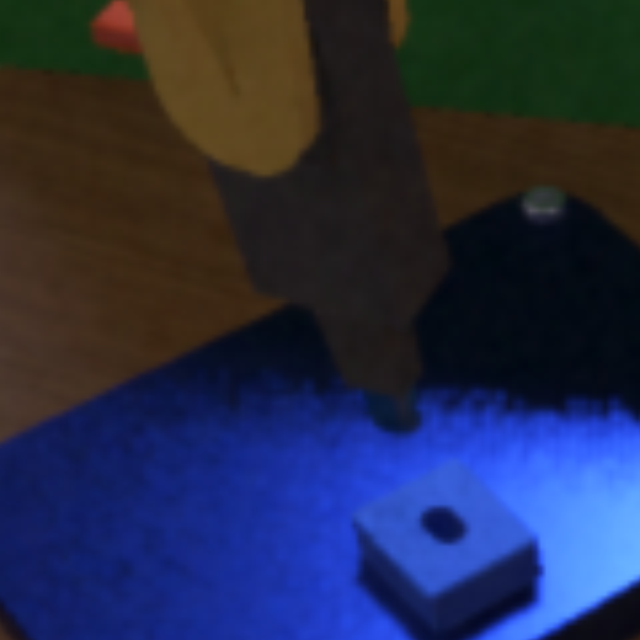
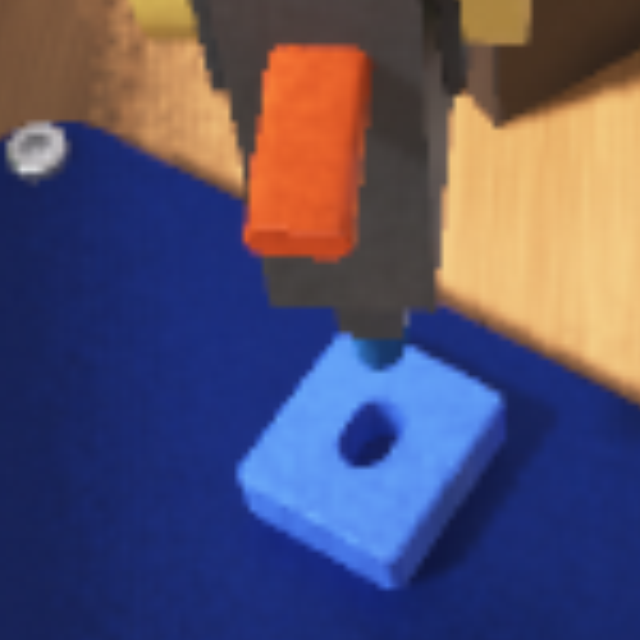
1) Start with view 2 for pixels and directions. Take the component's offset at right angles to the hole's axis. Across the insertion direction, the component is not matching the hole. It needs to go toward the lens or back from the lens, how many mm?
Back from the lens, 2 mm.
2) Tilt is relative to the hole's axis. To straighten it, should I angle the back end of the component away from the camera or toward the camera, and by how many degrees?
Away from the camera, 3 degrees
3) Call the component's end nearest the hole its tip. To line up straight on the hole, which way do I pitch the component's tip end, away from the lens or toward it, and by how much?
Toward the lens, 3°
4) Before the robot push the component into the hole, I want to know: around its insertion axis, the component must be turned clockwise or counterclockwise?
Clockwise
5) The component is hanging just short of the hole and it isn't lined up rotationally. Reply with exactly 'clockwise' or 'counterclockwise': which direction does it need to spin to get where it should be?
clockwise
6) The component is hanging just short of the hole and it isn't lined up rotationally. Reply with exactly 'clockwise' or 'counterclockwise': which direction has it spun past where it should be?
counterclockwise
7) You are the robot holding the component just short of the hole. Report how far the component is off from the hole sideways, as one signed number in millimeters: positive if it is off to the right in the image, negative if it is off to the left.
+2 mm
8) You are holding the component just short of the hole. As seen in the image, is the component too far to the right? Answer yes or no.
Yes
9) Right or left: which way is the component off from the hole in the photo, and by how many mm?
Right, 2 mm
